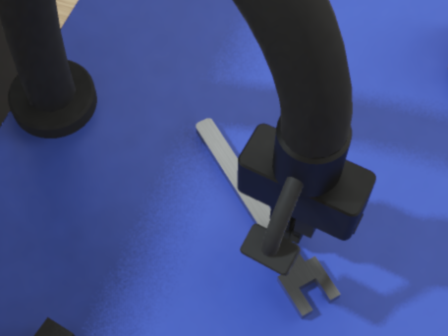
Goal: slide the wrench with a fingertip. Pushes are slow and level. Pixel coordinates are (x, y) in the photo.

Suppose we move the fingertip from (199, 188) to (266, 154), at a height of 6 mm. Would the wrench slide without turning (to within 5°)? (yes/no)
no
